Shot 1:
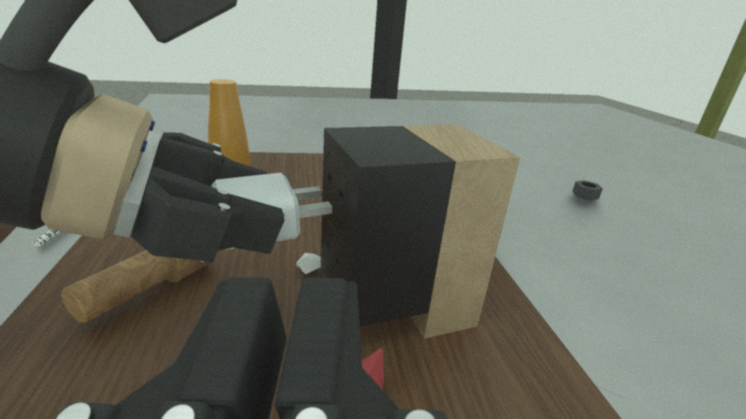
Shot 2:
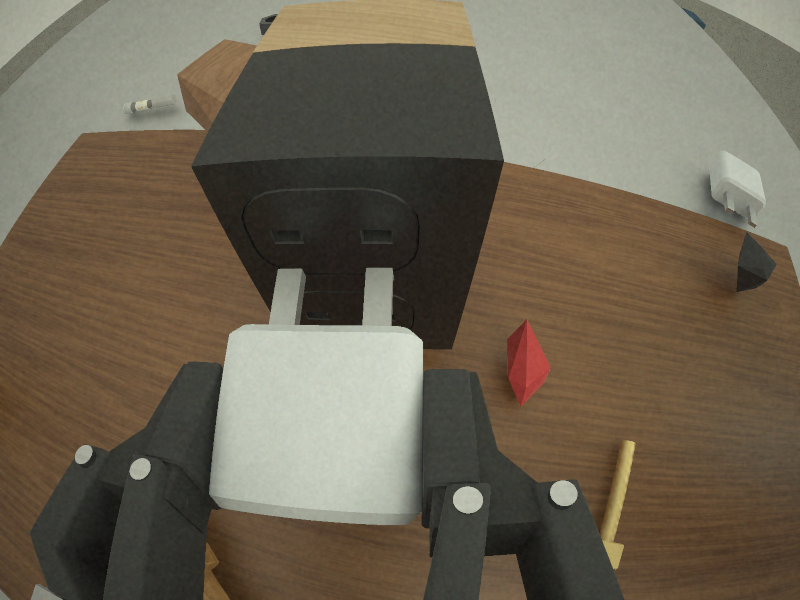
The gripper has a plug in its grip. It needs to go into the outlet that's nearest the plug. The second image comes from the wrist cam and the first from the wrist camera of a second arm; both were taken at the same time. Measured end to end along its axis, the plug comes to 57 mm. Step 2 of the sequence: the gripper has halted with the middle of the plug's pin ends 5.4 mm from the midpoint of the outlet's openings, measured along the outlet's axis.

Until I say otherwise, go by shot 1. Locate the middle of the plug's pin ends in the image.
(325, 199)

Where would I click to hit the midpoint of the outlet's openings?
(335, 186)

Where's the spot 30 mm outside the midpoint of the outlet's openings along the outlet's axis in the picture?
(279, 191)

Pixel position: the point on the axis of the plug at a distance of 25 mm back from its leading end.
(279, 205)

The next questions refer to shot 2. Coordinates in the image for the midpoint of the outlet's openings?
(330, 237)

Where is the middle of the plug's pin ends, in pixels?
(335, 270)

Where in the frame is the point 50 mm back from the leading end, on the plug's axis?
(318, 484)

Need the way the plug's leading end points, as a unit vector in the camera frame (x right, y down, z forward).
[0.02, -0.90, 0.44]

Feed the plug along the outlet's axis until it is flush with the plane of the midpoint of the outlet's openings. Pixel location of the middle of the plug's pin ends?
(337, 252)

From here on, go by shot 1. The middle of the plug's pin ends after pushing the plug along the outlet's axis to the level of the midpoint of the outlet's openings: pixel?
(335, 198)

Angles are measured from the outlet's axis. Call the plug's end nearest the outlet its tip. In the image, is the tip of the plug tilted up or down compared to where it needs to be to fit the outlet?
up

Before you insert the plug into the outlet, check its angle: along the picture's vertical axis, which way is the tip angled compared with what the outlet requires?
Up

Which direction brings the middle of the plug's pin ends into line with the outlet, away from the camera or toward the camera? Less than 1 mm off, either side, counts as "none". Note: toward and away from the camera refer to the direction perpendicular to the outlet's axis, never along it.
toward

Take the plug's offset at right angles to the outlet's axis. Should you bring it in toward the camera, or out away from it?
In toward the camera

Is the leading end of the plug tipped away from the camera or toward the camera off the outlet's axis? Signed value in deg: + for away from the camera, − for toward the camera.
-1.2

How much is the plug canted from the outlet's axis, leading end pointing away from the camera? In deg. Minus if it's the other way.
-1.2

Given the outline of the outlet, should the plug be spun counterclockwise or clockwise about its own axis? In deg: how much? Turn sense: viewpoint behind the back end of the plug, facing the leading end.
clockwise, 1.9 degrees
